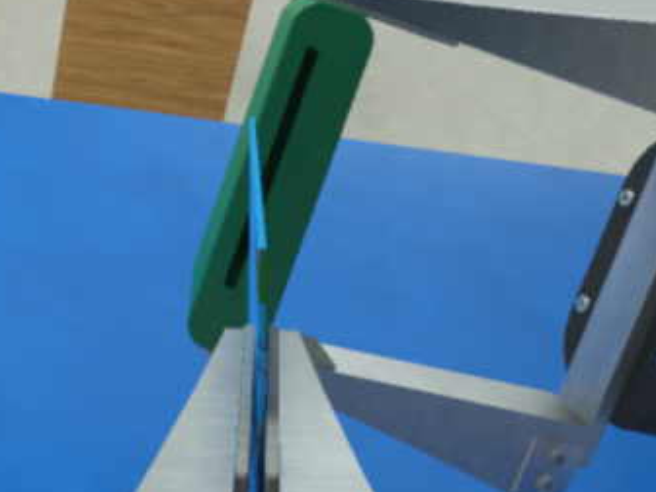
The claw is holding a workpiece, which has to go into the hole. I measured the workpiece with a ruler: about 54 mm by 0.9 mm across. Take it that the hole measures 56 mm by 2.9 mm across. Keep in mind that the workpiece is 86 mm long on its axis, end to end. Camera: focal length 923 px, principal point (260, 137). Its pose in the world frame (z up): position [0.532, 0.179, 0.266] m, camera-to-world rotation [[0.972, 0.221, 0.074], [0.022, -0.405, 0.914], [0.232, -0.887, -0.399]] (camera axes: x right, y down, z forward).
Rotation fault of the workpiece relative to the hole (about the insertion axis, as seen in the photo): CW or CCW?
CCW
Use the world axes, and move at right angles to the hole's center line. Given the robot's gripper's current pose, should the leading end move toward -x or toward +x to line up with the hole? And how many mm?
1.1 mm +x
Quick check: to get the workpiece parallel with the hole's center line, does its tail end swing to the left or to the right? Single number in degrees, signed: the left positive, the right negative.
-1
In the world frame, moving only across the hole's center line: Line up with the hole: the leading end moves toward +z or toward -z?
+z
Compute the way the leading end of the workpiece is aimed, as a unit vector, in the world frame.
[0.01, 0.97, -0.23]
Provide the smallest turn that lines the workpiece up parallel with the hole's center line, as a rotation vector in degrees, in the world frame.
[-2, 0, 1]
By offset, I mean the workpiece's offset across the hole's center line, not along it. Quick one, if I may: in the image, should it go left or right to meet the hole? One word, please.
right
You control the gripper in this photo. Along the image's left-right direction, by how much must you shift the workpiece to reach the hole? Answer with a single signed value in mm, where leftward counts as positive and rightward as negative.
-4.4 mm
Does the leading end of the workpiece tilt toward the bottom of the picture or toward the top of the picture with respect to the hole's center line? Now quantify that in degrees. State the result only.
2° up
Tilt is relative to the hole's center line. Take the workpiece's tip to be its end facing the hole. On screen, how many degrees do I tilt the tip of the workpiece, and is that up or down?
2°, down
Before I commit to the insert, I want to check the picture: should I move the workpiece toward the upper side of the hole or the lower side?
Move it toward the upper side in the picture.
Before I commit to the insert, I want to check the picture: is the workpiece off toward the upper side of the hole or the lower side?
It's off toward the lower side in the picture.
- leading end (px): (251, 244)
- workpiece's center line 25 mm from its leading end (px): (253, 286)
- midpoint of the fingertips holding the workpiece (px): (260, 374)
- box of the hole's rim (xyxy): [222, 46, 319, 289]
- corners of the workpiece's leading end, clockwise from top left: (249, 124), (254, 124), (253, 358), (249, 358)
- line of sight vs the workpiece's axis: 18°
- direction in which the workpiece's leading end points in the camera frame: [-0.02, -0.19, 0.98]
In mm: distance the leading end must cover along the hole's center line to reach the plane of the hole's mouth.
Can't tell exactly when looking along the axis: roughly 4 to 25 mm. A side view would settle it.
